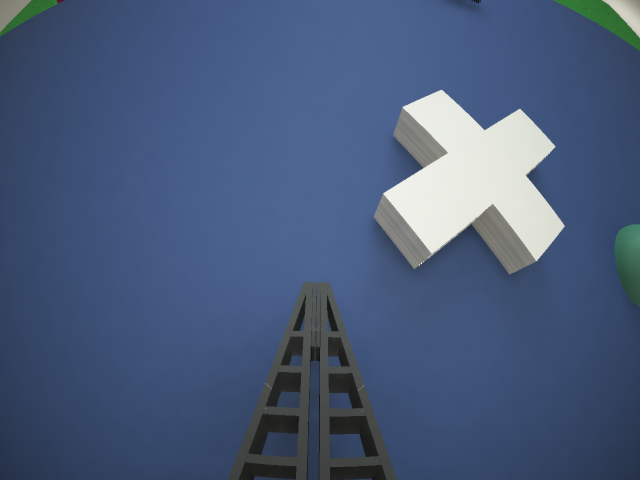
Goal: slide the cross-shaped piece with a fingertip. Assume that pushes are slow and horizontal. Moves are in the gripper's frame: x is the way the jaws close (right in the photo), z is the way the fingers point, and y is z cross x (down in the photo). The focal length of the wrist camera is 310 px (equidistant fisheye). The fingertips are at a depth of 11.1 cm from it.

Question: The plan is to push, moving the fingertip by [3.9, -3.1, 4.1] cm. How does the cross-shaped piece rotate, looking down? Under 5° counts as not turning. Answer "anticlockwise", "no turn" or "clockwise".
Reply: clockwise

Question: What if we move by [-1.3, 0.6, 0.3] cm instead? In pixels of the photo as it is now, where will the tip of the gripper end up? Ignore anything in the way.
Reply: [282, 296]
